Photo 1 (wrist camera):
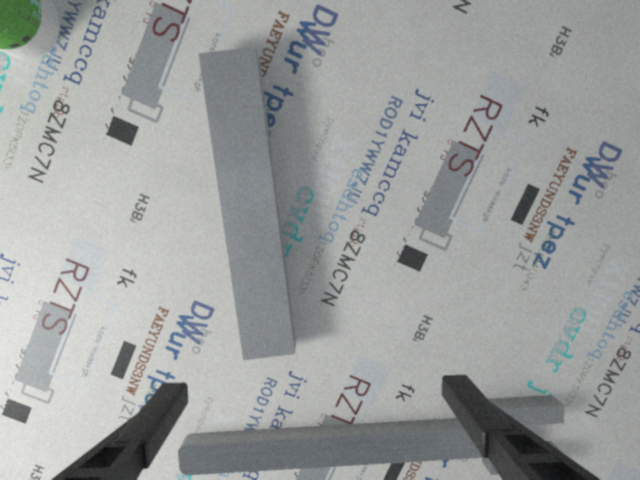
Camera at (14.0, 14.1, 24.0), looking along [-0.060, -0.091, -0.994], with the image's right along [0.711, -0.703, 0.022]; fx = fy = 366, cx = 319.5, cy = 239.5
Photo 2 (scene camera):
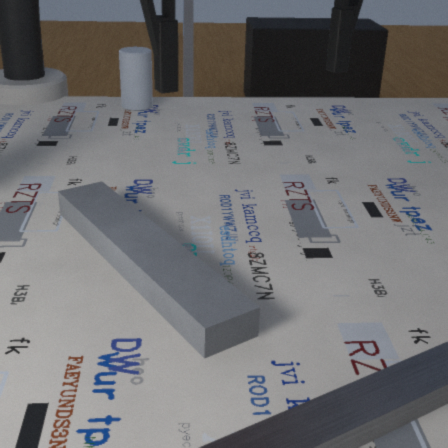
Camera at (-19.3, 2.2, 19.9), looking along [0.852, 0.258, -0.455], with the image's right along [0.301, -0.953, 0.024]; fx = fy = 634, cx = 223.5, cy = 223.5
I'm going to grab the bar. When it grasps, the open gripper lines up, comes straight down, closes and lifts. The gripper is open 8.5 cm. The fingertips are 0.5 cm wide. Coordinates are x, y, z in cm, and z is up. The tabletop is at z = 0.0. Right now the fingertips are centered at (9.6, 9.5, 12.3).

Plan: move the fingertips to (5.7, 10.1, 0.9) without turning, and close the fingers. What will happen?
It's held firmly, and lifts cleanly.
